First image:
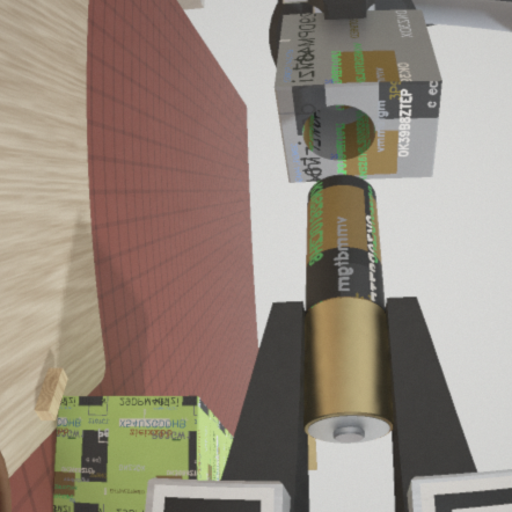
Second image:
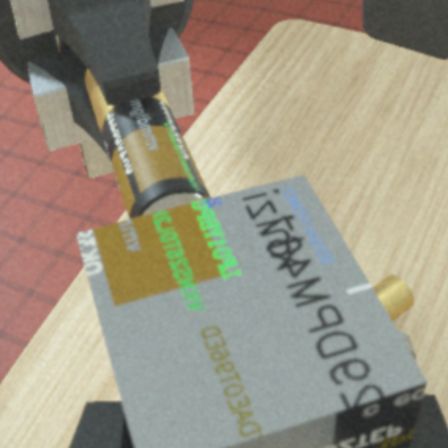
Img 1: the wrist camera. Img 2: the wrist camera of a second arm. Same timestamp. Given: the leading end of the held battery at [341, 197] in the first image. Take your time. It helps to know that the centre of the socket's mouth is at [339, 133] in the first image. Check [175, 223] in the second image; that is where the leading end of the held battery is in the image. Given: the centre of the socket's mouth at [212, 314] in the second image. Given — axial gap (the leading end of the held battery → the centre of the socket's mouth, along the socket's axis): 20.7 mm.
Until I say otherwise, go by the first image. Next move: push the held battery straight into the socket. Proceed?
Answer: Yes. It's lined up and straight, so push it straight in.
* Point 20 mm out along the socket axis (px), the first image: [340, 195]
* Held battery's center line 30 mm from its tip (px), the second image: [137, 125]
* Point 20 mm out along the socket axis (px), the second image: [177, 227]
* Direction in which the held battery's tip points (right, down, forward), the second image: [0.34, 0.74, -0.58]
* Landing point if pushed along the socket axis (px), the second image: [212, 314]
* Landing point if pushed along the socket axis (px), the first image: [339, 133]

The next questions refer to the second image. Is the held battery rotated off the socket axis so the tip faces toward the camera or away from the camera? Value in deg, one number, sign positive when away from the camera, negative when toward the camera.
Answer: 0

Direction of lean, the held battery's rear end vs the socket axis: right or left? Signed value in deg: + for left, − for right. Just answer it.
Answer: 0
